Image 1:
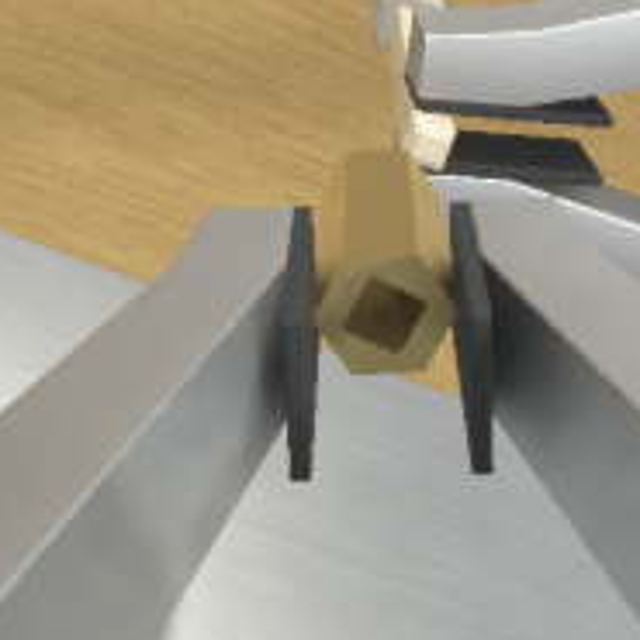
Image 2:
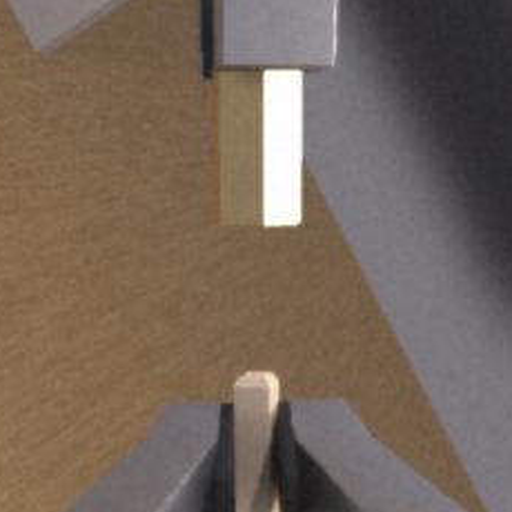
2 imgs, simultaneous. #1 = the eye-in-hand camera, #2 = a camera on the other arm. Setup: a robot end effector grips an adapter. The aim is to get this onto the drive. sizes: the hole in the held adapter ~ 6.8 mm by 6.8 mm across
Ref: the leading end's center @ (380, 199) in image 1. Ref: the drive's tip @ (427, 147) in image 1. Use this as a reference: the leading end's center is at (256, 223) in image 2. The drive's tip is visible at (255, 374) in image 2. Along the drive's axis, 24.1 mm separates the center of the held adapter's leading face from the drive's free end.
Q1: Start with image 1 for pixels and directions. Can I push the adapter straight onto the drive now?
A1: Not yet. Roll the adapter 7 degrees anticlockwise, as seen from its tail end. Move the adapter 7 mm to the right and 2 mm further from the camera. Then guide it straight on.
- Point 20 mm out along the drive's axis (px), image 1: (434, 195)
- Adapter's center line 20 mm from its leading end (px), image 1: (382, 260)
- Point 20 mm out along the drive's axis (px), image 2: (255, 252)
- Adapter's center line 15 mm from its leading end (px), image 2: (255, 131)
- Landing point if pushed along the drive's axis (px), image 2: (256, 364)
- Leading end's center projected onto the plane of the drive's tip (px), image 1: (377, 140)
